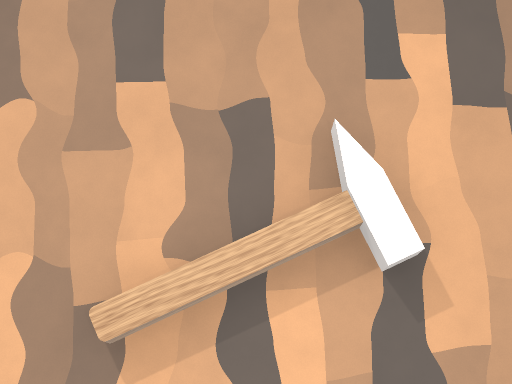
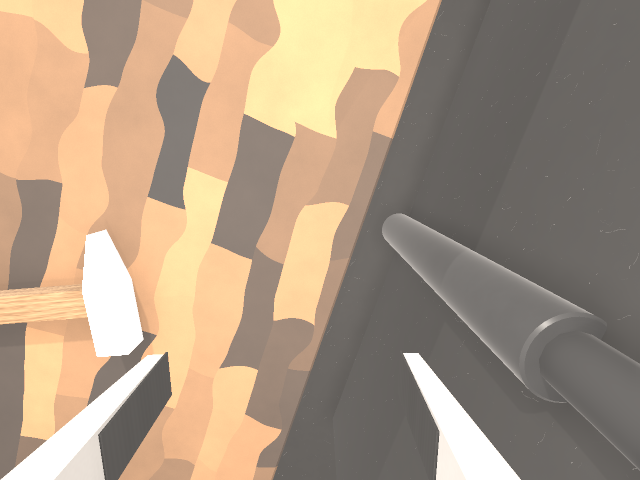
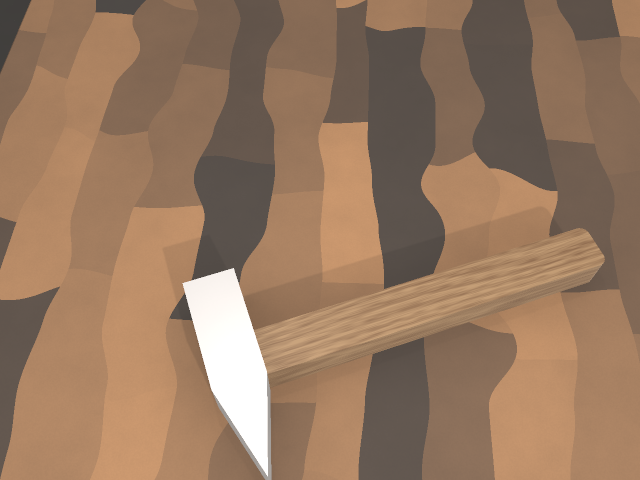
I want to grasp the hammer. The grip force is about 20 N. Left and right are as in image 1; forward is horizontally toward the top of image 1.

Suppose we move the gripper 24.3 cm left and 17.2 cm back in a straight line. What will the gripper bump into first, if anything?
Nothing
